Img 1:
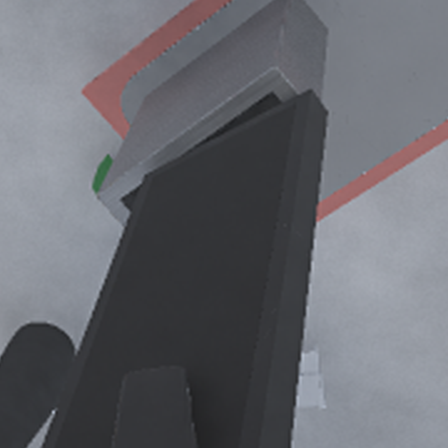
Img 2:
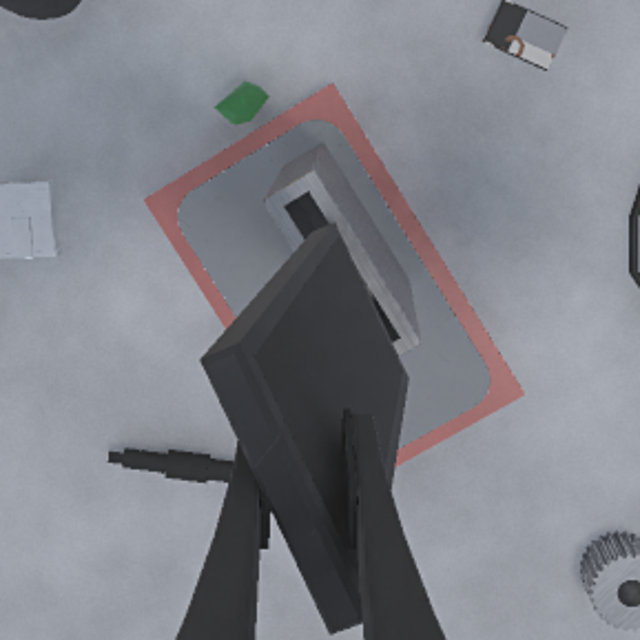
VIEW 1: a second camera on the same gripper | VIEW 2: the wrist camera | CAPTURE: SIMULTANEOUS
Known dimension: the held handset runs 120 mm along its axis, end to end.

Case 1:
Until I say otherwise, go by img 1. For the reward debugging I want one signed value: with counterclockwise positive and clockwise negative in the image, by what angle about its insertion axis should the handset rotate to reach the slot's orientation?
5.9°
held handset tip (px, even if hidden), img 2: [360, 303]
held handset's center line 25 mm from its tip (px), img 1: [218, 199]
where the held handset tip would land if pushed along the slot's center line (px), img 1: [234, 137]
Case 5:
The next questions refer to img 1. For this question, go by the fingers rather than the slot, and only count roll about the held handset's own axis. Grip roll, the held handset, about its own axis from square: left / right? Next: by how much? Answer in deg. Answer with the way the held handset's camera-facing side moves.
25.8 deg left
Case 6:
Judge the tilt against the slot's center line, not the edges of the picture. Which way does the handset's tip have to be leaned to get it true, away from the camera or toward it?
Away
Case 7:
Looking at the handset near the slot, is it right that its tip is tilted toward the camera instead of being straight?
Yes
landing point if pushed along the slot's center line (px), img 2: [360, 301]
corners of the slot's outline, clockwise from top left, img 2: [283, 206], [308, 190], [400, 338], [375, 352]
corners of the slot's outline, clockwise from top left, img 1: [119, 199], [272, 90], [294, 117], [140, 223]
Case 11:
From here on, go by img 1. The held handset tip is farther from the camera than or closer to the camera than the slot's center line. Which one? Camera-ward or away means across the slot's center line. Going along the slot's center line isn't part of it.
closer
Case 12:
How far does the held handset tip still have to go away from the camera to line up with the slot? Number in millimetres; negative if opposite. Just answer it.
8.4
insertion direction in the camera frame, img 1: [0.18, -0.38, 0.91]
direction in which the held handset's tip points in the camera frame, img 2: [0.17, -0.07, 0.98]
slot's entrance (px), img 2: [342, 272]
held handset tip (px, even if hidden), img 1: [233, 142]
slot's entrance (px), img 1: [203, 159]
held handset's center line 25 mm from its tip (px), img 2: [350, 328]
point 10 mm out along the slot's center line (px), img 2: [341, 281]
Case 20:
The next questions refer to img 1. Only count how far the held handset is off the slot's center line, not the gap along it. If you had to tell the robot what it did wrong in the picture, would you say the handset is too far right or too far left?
I'd say it's too far right.
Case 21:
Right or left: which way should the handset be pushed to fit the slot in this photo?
It should be pushed to the left.
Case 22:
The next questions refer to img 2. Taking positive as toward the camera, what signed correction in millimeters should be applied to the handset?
+8.4 mm
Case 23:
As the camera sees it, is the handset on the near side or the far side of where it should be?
the far side
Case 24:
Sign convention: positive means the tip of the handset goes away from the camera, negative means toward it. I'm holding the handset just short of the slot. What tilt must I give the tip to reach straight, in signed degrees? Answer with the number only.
-1.8
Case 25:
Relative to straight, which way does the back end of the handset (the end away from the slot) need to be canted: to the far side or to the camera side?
Far side
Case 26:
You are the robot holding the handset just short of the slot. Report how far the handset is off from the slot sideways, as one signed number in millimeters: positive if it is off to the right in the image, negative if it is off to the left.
+5.7 mm
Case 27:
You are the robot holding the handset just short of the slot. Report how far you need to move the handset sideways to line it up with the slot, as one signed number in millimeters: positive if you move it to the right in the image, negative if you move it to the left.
-5.7 mm
